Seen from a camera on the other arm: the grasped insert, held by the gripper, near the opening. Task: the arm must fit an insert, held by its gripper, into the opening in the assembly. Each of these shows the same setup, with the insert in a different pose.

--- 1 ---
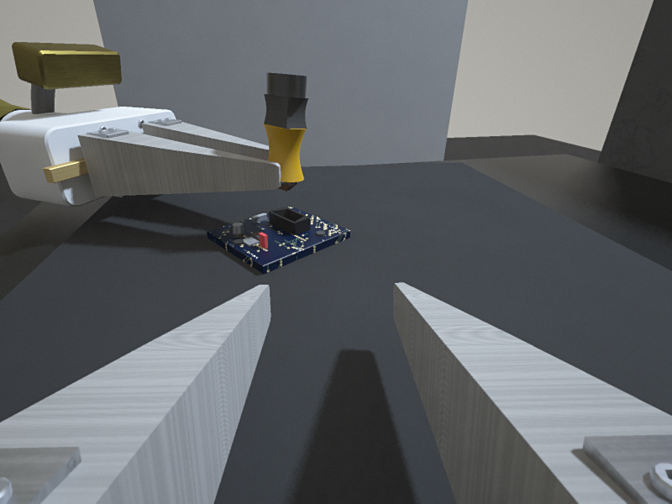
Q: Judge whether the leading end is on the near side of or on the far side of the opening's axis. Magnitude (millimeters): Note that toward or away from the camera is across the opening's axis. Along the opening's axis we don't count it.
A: near side, 4.8 mm
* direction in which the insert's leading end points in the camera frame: [-0.09, 0.91, 0.40]

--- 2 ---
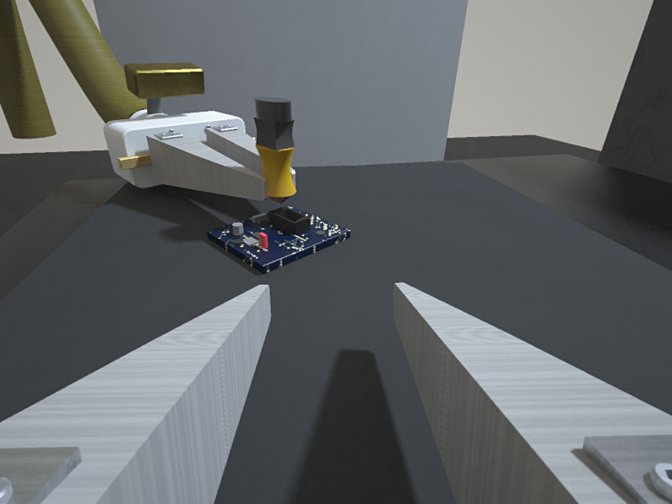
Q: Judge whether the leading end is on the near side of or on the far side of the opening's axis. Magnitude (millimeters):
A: far side, 14.6 mm
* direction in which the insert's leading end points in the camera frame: [-0.03, 0.88, 0.48]

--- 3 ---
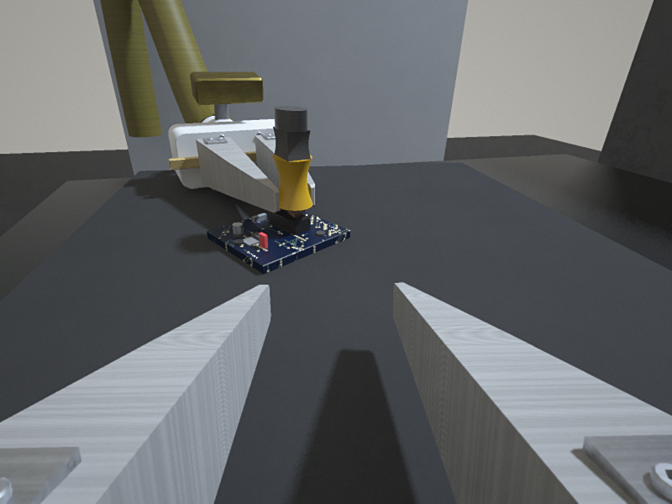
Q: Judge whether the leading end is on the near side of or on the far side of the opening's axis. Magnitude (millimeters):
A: near side, 4.4 mm
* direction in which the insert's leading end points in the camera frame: [-0.02, 0.89, 0.45]
